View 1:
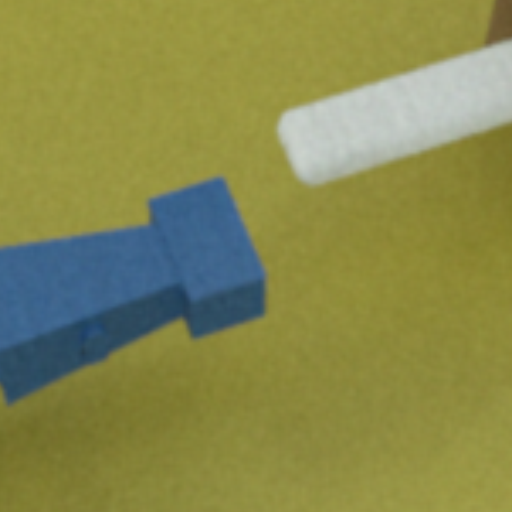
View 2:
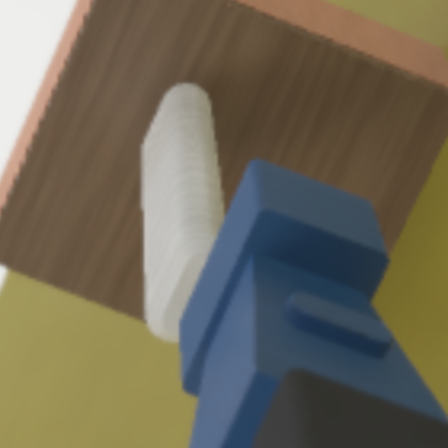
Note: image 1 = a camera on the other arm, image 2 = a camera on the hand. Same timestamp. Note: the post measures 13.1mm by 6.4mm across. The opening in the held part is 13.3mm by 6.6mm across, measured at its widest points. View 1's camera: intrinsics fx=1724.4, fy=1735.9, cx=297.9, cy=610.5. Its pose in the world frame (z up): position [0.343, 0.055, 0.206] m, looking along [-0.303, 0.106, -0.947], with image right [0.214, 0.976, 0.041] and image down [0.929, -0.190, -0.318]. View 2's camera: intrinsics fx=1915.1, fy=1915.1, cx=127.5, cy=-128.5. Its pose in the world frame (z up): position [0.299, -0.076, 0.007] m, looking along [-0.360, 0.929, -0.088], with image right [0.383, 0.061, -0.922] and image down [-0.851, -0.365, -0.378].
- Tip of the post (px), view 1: x=289, y=152
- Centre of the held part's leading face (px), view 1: x=244, y=246
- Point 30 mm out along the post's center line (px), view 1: x=113, y=209
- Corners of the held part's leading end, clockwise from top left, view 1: x=222, y=172, x=267, y=276, x=266, y=318, x=223, y=218
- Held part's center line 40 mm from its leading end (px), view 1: x=5, y=324
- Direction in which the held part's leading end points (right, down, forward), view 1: [0.93, -0.33, 0.15]
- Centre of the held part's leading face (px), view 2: x=274, y=265
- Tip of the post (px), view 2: x=188, y=294
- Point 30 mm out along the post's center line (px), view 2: x=199, y=439
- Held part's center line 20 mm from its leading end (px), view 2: x=291, y=361
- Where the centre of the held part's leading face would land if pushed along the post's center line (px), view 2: x=265, y=217
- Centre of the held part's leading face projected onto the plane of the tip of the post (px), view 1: x=314, y=223
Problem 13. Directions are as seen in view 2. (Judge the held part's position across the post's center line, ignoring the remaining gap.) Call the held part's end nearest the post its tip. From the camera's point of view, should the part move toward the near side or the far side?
Toward the far side.
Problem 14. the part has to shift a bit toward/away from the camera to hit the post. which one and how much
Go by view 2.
away, 8 mm
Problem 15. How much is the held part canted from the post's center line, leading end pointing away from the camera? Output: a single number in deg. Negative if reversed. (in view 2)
0
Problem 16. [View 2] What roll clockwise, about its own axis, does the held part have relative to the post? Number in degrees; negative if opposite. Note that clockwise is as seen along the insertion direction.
-1
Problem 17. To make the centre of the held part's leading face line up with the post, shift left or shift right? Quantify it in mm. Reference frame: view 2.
Left, 9 mm
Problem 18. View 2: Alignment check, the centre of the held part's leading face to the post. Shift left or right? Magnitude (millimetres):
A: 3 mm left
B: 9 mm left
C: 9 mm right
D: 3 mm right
B
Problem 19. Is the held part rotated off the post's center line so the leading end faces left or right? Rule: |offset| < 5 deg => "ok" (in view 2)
ok
